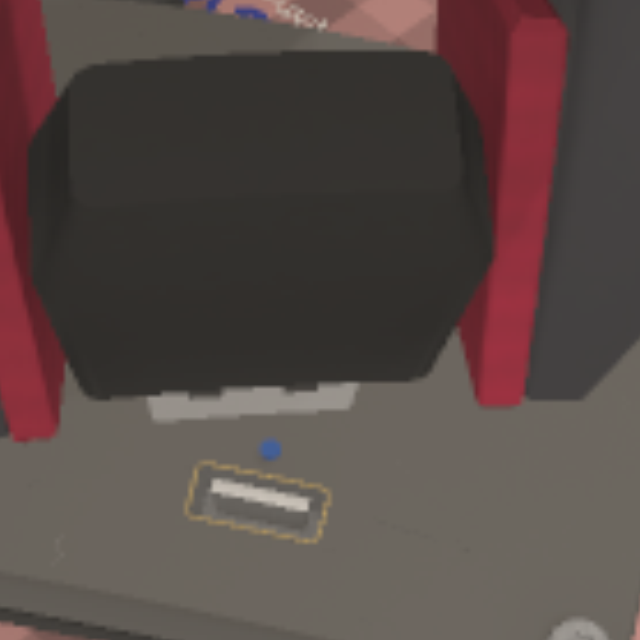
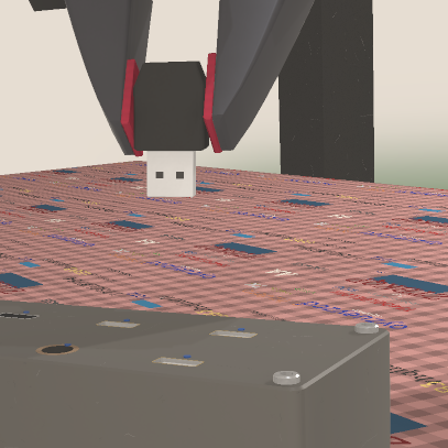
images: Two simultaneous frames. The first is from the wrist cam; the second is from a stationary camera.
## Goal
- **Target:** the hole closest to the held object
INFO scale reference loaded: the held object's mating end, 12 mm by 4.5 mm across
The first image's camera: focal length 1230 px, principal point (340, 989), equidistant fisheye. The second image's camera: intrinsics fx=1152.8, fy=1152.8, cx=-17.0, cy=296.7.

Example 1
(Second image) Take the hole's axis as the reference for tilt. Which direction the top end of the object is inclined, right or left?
It is inclined to the right.
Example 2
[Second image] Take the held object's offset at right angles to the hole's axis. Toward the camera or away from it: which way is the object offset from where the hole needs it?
Toward
